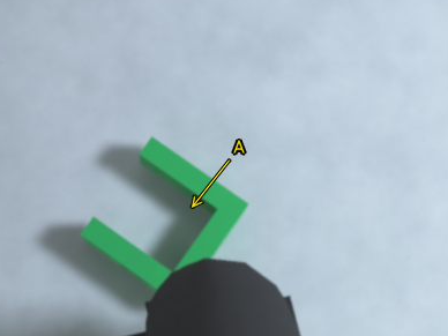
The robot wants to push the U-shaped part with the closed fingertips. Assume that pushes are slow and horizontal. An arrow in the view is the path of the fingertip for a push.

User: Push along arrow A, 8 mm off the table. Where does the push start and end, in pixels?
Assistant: From (229, 160) to (192, 206)

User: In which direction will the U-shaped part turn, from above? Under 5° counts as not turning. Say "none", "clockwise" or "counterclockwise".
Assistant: none
